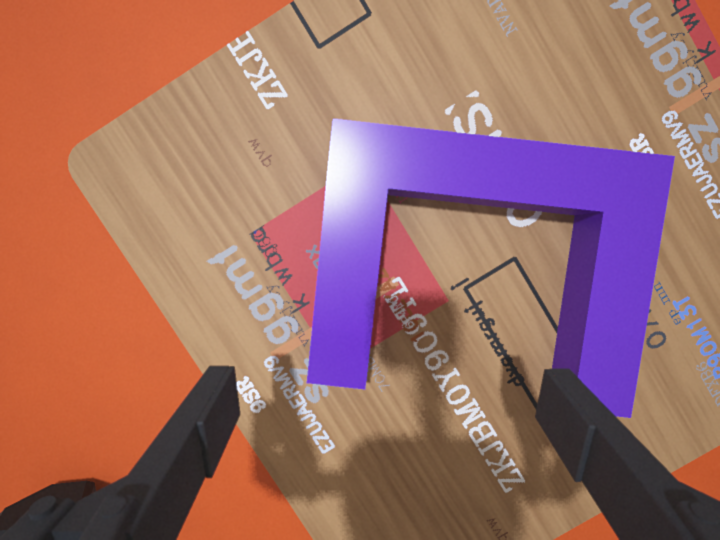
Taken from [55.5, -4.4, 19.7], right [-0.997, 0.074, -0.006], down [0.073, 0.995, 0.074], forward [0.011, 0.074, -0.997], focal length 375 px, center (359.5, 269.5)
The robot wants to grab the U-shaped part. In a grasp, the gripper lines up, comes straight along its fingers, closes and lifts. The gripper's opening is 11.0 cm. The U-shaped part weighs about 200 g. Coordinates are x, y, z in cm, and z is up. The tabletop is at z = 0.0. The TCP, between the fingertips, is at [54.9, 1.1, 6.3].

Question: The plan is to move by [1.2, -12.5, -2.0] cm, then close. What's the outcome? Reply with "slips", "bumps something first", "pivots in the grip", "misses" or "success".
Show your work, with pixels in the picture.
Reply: Open fingertips: [194, 65] and [472, 67]
Their height above the table: 4.3 cm
Way in: clear.
Between the pads: nothing. They close 6.6 cm to the side of it.
Answer: misses

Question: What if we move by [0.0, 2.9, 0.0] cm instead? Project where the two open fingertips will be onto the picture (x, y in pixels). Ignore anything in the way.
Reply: [246, 467] and [541, 470]

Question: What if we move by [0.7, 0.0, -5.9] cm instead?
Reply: [262, 346] and [472, 348]

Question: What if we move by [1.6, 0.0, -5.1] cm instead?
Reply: [240, 352] and [459, 354]

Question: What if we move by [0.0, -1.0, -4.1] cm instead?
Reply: [264, 334] and [496, 336]
